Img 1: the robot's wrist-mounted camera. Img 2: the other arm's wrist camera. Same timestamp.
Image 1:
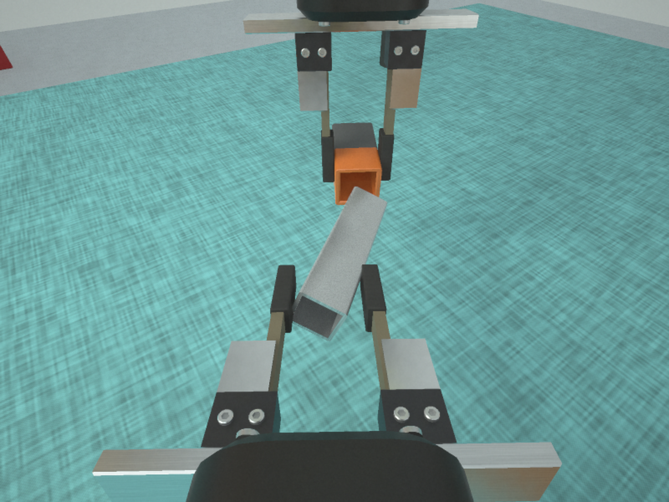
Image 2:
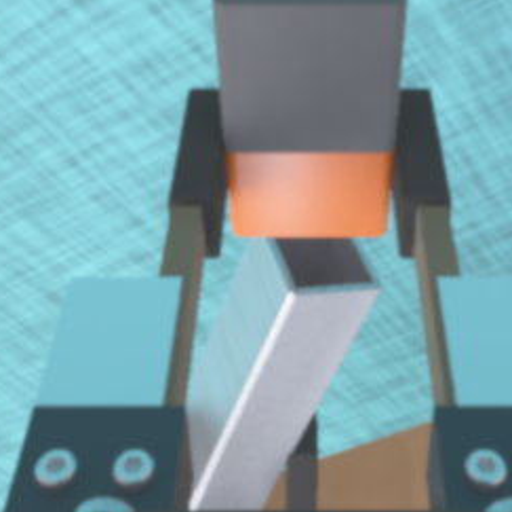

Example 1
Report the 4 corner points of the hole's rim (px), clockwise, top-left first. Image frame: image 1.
(340, 173), (376, 172), (374, 200), (340, 201)
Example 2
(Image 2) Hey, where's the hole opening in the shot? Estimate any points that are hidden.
(309, 178)
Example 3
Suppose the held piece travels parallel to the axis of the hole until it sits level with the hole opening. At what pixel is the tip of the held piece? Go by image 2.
(320, 184)
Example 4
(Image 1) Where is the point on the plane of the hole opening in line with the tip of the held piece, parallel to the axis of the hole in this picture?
(361, 185)
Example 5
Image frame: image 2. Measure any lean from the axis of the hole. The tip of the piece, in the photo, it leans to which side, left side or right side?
right
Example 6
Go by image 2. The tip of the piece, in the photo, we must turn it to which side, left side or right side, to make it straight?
left
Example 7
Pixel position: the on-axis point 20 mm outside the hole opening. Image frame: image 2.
(309, 246)
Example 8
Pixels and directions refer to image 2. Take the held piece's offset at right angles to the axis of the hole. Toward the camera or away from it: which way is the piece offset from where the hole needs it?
Toward
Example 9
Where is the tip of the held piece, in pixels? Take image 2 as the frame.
(319, 251)
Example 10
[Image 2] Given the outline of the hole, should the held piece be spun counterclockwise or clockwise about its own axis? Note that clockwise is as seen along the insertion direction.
counterclockwise
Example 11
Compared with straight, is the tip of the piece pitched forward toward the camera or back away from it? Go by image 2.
The tip is pitched back away from the camera.
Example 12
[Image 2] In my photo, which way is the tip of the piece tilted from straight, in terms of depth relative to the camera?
Away from the camera
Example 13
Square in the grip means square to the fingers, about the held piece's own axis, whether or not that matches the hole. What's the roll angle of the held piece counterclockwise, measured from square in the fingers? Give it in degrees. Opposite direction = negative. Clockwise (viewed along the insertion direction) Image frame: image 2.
-21
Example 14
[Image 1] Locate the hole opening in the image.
(357, 187)
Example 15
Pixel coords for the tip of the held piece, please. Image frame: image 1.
(364, 207)
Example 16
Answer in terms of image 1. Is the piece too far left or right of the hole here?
right
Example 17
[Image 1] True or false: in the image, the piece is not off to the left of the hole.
True
